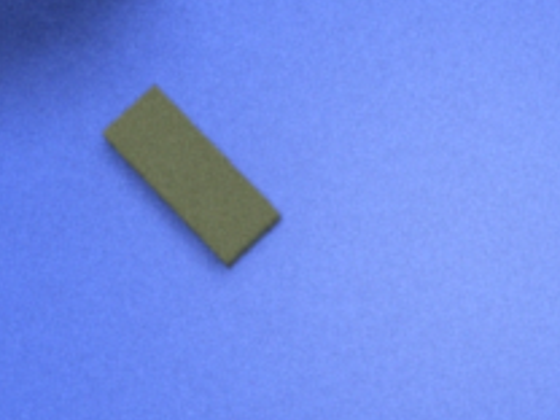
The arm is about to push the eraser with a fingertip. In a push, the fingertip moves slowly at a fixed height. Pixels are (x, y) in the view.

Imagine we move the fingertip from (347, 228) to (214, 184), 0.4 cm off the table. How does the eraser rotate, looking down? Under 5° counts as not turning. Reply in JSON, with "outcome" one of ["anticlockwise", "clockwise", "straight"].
{"outcome": "clockwise"}
